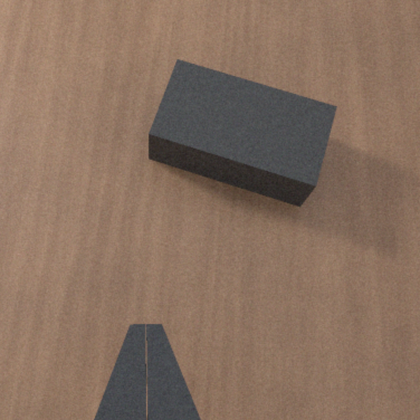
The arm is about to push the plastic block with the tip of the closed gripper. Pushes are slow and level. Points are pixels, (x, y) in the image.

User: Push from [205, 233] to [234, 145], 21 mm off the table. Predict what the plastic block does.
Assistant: It slides along with almost no turn.
